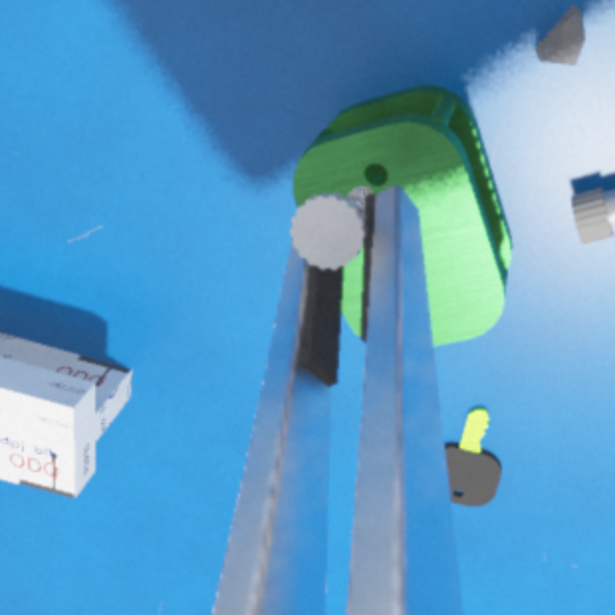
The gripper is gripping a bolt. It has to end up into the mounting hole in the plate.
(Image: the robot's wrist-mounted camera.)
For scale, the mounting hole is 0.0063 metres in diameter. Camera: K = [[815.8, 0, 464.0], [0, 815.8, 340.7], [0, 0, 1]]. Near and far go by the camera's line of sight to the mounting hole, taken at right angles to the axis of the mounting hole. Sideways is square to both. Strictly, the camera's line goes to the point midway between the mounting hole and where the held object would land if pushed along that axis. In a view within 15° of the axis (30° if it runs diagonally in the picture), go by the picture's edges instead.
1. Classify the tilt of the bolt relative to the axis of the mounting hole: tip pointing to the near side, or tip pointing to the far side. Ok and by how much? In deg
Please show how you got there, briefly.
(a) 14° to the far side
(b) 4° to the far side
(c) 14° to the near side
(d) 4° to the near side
Tip at (363, 198)
30 mm back along its center line: (340, 220)
If it were straight, that would be at (332, 253)
The difference has a component of 30.3 px to the near side
At about 4.13 px/mm, that's 30.3 / 4.13 = 7.3 mm
Its rear end leans asin(7.3 / 30) = 14° that way, so its tip points to the far side
Answer: a

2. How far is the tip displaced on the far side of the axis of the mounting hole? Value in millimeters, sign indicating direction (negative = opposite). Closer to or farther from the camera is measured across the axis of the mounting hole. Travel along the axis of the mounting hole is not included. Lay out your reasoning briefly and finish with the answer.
Tip at (363, 198), mounting hole at (376, 174)
Gap along the axis ≈ 15.5 mm
Pushed straight in, it lands at (376, 174)
Its miss has a component of 0.1 px to the near side
Scale that way ≈ 3.53 px/mm
Offset = 0.1 / 3.53 = 0.0 mm
Answer: 0.0
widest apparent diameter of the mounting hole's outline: 25 px
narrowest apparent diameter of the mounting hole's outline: 22 px
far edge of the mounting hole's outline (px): (370, 184)
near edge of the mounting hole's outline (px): (381, 165)
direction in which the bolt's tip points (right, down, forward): [0.04, -0.32, 0.95]
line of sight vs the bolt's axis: 13°
